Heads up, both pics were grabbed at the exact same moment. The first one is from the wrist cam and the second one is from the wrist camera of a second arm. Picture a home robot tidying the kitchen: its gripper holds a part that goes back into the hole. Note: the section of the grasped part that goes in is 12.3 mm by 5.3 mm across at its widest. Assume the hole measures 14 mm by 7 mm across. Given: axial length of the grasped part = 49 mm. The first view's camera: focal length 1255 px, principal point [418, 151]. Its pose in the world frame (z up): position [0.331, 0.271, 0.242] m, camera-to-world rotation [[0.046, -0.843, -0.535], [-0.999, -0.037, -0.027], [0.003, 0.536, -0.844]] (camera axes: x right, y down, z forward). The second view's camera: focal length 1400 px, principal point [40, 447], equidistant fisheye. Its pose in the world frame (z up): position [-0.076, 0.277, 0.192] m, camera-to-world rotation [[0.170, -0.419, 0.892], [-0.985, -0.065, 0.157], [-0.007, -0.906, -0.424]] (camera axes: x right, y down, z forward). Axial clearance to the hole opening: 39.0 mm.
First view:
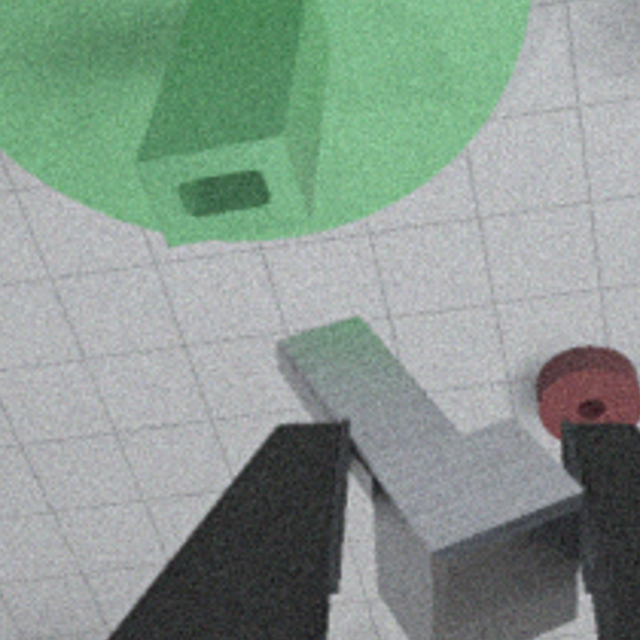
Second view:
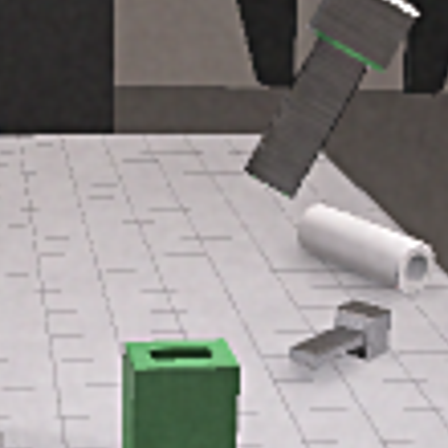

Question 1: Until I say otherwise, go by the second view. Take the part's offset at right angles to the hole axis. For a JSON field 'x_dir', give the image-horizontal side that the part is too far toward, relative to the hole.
right
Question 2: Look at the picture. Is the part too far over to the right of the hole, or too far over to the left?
right
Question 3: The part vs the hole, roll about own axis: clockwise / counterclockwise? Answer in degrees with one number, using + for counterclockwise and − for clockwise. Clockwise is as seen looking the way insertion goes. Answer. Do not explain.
-12
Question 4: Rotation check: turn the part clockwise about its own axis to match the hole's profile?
no
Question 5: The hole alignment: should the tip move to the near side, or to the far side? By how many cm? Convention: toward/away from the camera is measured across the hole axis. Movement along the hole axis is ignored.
0.35 cm to the near side
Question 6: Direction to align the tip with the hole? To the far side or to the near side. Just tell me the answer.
near side
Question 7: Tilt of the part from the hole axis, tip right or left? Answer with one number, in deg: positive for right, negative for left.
-27
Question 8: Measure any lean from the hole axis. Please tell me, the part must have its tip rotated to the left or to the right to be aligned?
To the right.
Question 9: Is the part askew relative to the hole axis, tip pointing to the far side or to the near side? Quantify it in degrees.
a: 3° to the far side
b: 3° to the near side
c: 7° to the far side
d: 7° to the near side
d
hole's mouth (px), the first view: [223, 195]
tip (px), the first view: [319, 342]
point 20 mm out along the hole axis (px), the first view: [206, 273]
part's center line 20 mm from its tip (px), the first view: [387, 429]
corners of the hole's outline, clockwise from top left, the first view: [174, 184], [260, 169], [272, 205], [188, 220]
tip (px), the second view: [268, 184]
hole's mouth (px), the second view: [181, 352]
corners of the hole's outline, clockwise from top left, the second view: [147, 348], [208, 346], [214, 357], [152, 359]
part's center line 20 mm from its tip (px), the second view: [313, 104]
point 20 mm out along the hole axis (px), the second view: [183, 268]
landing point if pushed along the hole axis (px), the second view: [259, 351]
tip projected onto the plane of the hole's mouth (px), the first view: [335, 177]
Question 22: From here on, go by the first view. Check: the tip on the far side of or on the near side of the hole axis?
near side
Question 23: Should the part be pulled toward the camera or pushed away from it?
pushed
